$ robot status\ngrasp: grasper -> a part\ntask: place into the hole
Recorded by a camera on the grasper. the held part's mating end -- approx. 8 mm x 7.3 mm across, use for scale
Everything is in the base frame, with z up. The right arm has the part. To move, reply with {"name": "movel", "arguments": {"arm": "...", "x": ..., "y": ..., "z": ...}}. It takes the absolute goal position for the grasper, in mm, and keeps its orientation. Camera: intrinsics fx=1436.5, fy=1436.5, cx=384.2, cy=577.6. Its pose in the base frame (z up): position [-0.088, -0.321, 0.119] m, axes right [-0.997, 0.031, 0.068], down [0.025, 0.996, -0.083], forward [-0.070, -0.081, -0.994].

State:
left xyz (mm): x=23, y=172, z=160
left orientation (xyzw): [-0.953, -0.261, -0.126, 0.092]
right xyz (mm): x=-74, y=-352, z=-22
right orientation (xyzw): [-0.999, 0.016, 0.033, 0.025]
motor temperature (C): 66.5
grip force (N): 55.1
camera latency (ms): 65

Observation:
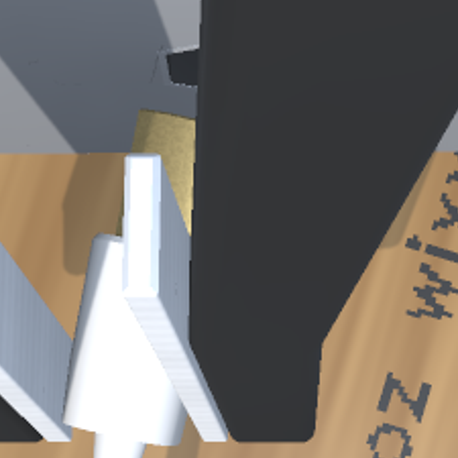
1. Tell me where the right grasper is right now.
x=-74, y=-352, z=-22
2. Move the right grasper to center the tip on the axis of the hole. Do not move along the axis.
{"name": "movel", "arguments": {"arm": "right", "x": -77, "y": -352, "z": -21}}
